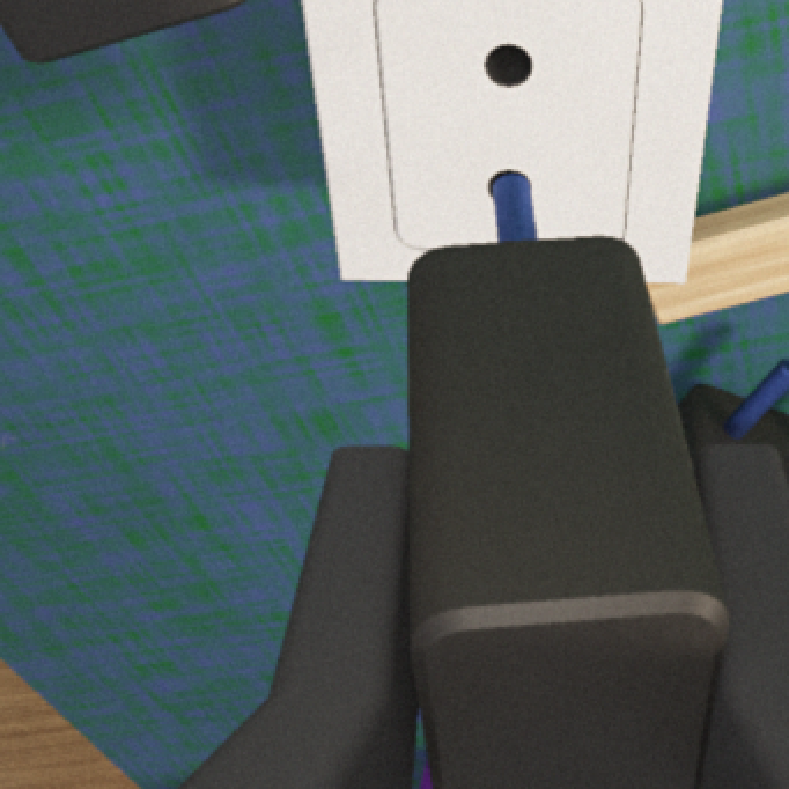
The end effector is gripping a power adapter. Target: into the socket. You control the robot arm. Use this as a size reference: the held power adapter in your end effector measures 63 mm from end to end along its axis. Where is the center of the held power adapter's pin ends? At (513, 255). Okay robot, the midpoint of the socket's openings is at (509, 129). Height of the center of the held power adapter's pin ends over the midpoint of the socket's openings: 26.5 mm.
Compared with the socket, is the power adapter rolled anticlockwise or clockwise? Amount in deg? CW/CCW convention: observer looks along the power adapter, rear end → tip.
anticlockwise, 1 degree
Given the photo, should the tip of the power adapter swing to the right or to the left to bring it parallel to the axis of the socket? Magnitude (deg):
right, 5 degrees
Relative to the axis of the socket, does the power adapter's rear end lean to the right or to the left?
right
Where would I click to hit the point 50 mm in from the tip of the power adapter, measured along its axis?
(555, 607)
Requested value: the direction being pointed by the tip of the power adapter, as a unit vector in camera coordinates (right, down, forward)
[-0.08, -0.68, 0.73]
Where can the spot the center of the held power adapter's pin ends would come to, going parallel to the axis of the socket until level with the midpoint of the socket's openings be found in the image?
(517, 129)
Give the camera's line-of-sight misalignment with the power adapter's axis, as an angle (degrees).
37 degrees
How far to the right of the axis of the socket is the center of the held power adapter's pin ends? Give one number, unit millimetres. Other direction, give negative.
1
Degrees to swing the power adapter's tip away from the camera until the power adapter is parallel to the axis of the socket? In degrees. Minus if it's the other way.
-2
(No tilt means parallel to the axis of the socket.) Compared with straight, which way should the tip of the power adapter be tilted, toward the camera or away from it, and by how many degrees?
Toward the camera, 2°
